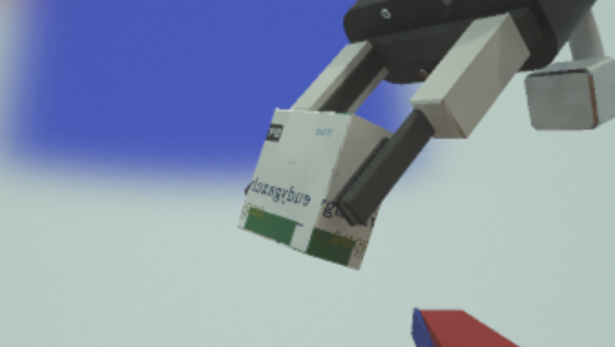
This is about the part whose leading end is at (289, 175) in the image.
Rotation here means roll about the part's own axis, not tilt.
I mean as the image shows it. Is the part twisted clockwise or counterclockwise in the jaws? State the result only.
Clockwise
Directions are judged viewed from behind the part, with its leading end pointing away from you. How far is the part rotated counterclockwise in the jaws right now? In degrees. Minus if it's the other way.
5
